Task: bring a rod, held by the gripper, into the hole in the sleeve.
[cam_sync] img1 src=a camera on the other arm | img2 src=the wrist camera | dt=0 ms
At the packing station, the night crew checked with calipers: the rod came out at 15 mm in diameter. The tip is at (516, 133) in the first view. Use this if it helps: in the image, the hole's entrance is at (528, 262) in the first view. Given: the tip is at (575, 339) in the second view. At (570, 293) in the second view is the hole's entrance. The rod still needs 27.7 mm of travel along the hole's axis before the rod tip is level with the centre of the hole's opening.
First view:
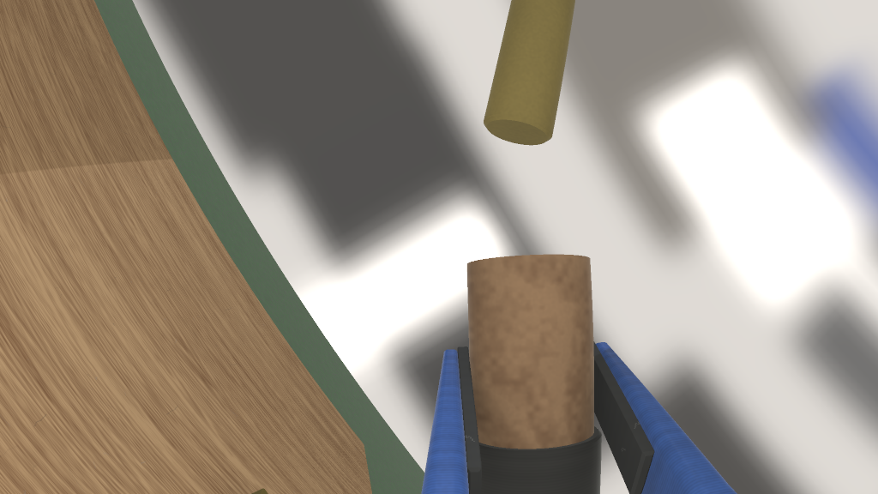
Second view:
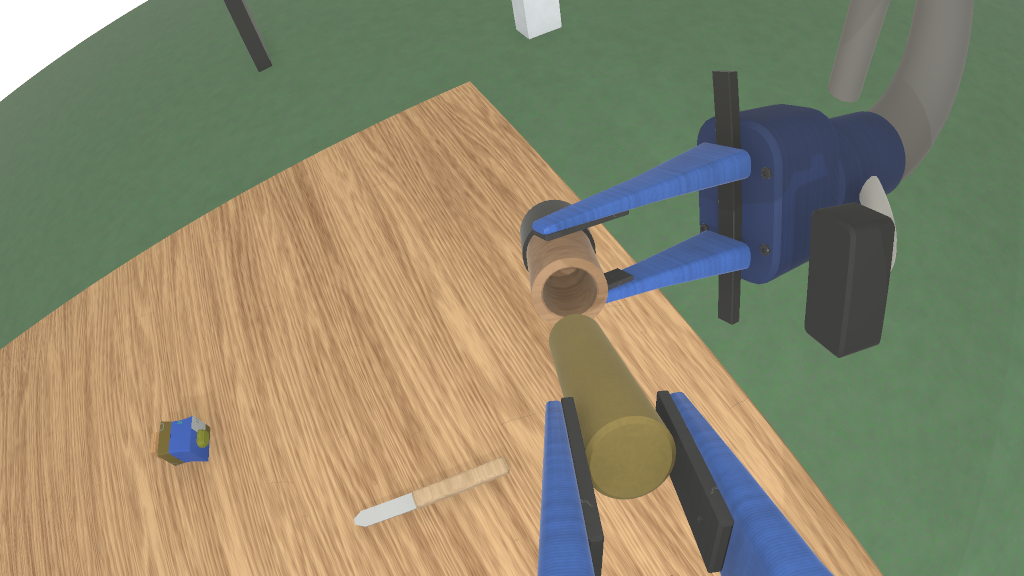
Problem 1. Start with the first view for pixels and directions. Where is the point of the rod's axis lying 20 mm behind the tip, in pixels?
(533, 53)
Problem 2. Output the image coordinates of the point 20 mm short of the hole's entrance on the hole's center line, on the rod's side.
(523, 165)
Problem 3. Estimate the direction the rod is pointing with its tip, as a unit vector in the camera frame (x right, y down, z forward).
[-0.23, 0.97, -0.11]
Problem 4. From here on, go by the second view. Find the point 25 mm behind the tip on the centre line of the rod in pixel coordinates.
(588, 368)
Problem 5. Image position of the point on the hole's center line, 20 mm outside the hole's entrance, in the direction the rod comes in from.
(578, 323)
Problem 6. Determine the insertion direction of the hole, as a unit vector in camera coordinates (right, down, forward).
[-0.02, -0.43, 0.90]
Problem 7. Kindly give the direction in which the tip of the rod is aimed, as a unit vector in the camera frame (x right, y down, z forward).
[-0.02, -0.18, 0.98]
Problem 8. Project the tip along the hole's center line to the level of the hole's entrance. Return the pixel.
(565, 295)
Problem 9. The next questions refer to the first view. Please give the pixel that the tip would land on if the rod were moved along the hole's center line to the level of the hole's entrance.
(524, 263)
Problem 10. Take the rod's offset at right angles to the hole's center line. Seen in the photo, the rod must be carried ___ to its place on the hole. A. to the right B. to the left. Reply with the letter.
A
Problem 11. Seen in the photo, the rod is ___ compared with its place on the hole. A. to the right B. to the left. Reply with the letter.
B
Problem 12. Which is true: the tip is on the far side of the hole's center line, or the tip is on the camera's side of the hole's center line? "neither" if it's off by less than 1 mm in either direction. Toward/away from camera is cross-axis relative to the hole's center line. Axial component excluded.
Far side
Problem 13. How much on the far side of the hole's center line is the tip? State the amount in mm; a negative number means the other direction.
+2
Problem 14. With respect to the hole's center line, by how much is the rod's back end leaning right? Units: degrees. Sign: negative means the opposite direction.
+15
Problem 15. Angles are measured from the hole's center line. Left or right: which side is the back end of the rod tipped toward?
Right
